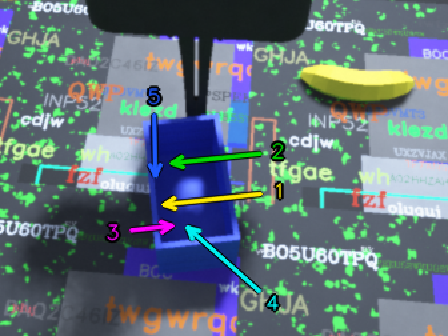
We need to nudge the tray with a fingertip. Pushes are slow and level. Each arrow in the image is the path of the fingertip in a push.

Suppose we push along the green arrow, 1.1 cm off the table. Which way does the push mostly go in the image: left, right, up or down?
left

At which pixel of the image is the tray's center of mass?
[189, 195]

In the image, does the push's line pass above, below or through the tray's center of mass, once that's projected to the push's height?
Above it

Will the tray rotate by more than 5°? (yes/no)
yes
